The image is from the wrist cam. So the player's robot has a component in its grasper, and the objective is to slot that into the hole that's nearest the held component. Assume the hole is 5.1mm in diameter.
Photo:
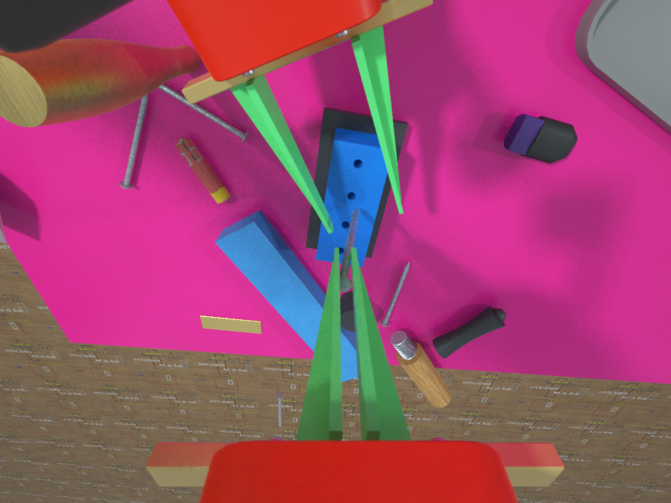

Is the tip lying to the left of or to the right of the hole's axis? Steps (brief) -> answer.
Tip at (356, 208), hole at (351, 196)
Gap along the axis ≈ 3.6 mm
Pushed straight in, it lands at (356, 205)
Its miss has a component of 5.6 px to the right
Scale that way ≈ 1.7 px/mm
Offset = 5.6 / 1.7 = 3.3 mm
So: right

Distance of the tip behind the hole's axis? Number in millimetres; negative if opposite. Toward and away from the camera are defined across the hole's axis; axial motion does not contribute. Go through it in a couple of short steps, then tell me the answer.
Tip at (356, 208), hole at (351, 196)
Gap along the axis ≈ 3.6 mm
Pushed straight in, it lands at (356, 205)
Its miss has a component of 9.0 px away from the viewer
Scale that way ≈ 1.55 px/mm
Offset = 9.0 / 1.55 = 5.8 mm
So: 5.8

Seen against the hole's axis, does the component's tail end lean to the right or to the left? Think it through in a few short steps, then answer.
Tip at (356, 208)
50 mm back along its center line: (347, 257)
If it were straight, that would be at (356, 257)
The difference has a component of 9.8 px to the left
At about 2.19 px/mm, that's 9.8 / 2.19 = 4.5 mm
Its tail end leans asin(4.5 / 50) = 5° that way, so its tip points to the right
So: left

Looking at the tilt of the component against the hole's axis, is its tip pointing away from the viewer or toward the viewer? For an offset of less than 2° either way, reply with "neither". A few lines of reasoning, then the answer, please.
Tip at (356, 208)
50 mm back along its center line: (347, 257)
If it were straight, that would be at (356, 257)
The difference has a component of 0.3 px away from the viewer
At about 1.78 px/mm, that's 0.3 / 1.78 = 0.2 mm
Its tail end leans asin(0.2 / 50) = 0° that way
So: neither

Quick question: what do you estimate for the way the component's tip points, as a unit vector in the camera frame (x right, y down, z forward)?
[0.14, -0.56, 0.81]
